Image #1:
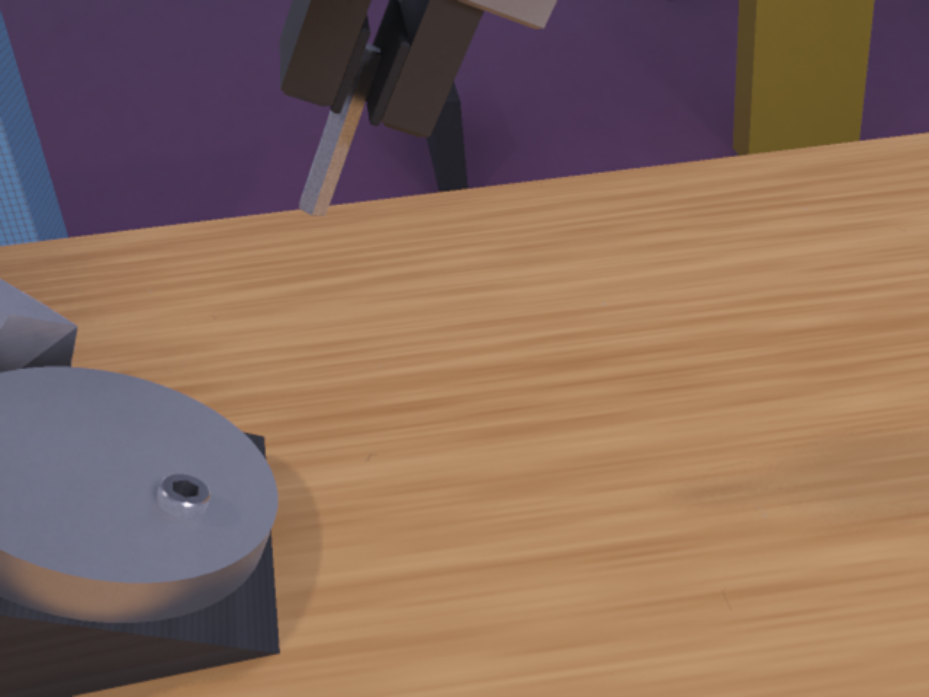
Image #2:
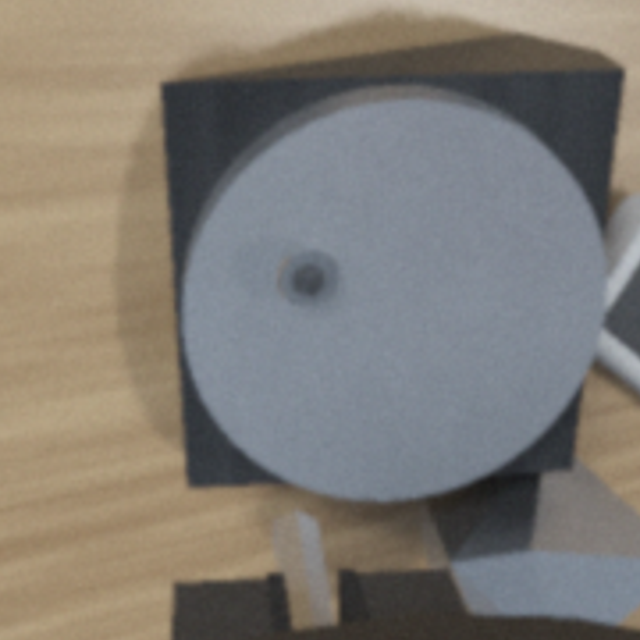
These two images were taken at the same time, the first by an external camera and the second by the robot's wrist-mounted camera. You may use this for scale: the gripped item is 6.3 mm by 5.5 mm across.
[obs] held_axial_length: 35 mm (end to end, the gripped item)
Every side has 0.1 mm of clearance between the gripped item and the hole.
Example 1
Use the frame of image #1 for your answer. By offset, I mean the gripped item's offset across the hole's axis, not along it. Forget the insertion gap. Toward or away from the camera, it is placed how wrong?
Too far away from the camera
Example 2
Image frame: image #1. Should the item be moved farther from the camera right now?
No
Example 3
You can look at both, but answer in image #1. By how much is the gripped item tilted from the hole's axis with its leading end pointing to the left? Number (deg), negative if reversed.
0.0
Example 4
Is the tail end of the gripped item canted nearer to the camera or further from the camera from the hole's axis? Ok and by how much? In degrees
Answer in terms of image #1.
0.0°
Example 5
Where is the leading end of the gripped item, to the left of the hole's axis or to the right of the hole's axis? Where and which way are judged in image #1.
Right
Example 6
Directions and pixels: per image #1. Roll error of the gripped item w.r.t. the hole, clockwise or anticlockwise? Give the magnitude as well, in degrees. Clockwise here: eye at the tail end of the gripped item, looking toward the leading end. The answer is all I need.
Clockwise, 5.3°
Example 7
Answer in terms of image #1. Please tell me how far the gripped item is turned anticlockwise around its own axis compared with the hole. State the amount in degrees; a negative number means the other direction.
-5.3
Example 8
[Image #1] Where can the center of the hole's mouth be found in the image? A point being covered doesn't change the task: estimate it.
[185, 488]
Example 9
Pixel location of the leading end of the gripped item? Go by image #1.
[311, 210]
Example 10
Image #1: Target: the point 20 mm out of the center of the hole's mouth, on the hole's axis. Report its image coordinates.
[210, 414]
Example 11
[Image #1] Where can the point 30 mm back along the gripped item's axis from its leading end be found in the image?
[359, 71]
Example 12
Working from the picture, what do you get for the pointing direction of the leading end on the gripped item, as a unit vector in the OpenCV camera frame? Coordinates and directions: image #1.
[-0.36, 0.84, 0.41]
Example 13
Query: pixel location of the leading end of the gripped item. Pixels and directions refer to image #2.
[294, 529]
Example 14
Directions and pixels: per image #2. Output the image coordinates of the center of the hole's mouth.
[309, 280]
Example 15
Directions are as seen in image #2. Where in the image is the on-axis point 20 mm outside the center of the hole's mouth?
[319, 325]
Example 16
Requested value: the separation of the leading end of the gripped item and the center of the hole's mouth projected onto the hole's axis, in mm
68 mm
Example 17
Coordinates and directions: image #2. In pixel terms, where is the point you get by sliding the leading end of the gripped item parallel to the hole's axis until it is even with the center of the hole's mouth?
[265, 321]
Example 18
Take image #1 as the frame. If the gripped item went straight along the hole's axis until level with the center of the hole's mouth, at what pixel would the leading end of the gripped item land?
[220, 475]
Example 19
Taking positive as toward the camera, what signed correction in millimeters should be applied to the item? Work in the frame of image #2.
+6 mm
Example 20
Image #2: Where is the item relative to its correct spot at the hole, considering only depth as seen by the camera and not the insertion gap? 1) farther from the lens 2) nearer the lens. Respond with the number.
1
